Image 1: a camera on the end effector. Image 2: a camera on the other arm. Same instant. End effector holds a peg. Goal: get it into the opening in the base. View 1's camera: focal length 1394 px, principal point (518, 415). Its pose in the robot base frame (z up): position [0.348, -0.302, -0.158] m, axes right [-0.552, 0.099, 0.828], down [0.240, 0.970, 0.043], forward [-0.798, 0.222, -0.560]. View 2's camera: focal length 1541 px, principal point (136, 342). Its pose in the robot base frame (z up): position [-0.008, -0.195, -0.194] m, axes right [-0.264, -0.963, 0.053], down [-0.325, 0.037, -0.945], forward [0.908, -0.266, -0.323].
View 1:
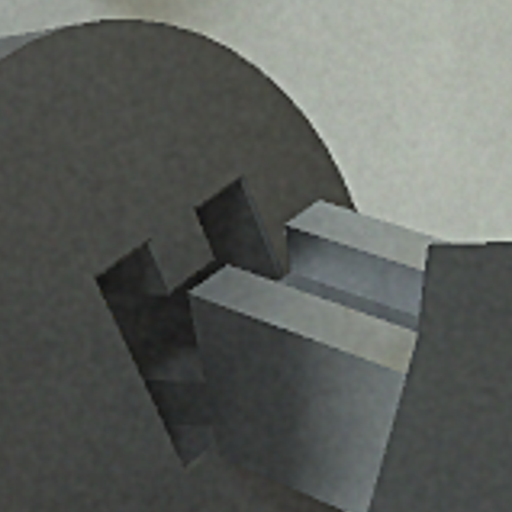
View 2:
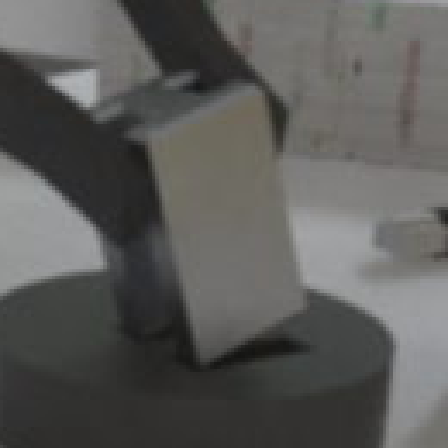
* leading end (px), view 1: (261, 324)
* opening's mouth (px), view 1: (216, 321)
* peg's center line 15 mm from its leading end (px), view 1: (363, 363)
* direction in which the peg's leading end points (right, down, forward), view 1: [-0.85, -0.32, 0.41]
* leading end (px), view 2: (214, 324)
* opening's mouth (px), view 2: (212, 338)
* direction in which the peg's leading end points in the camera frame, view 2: [0.22, 0.87, 0.45]
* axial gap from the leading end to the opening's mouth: 4 mm
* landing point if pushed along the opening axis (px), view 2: (213, 344)
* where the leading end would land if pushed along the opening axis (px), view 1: (238, 324)

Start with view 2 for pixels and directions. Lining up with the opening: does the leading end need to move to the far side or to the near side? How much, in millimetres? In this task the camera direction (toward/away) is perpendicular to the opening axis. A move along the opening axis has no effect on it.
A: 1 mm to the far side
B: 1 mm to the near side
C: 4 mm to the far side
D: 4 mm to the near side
C

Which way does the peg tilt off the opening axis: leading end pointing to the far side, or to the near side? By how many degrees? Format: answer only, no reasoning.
10° to the far side

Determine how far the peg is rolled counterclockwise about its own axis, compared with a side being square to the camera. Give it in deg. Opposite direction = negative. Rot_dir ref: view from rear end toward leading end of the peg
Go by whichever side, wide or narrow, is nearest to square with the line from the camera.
32

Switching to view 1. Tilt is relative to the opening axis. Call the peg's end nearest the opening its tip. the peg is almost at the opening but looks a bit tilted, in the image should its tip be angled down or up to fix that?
its tip should be angled down.

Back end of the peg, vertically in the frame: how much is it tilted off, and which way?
17°, down
